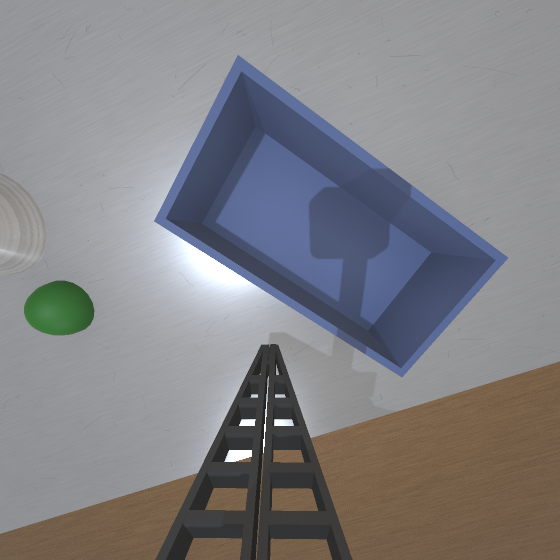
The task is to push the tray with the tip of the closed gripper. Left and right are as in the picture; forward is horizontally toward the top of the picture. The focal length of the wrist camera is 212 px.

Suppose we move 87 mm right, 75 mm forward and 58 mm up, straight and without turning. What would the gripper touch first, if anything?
The tray

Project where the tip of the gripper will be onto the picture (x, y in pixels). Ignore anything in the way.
(526, 237)

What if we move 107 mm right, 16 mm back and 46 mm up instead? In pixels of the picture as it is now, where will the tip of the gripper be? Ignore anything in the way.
(493, 437)
